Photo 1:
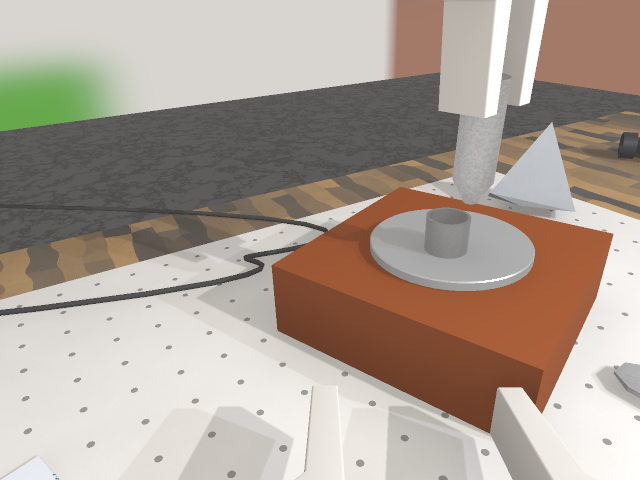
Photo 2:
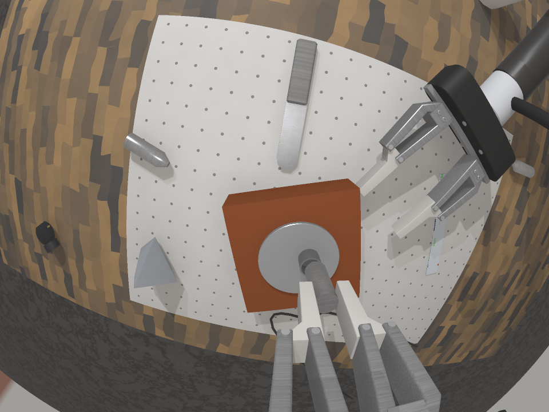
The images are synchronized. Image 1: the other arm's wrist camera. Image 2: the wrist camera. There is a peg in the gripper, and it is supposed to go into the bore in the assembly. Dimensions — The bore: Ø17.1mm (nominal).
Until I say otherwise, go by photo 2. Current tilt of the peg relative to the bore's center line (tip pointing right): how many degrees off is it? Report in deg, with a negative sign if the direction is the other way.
-1
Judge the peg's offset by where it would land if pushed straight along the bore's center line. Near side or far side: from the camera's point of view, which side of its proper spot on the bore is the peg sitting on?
Near side
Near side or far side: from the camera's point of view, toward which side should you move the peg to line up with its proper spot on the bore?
Far side
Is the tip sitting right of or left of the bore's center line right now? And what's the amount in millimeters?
right, 3 mm
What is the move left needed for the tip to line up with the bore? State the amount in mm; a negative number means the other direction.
3
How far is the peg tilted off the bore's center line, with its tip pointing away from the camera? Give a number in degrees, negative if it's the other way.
2
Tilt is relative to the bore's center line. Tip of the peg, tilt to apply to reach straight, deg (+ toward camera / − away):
2°
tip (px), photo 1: (469, 201)
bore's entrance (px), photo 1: (448, 216)
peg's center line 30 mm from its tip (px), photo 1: (479, 133)
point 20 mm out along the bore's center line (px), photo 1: (452, 173)
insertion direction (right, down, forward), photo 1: [0.03, 0.89, 0.45]
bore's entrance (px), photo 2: (311, 267)
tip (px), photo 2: (313, 264)
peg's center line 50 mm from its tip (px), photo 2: (325, 301)
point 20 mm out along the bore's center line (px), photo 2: (314, 281)
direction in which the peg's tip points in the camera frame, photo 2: [-0.03, -0.29, 0.96]
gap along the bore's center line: 10 mm
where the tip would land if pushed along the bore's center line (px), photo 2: (311, 258)
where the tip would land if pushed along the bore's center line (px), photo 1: (467, 222)
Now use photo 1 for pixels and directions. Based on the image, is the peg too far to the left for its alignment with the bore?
No
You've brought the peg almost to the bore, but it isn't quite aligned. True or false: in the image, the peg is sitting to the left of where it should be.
False
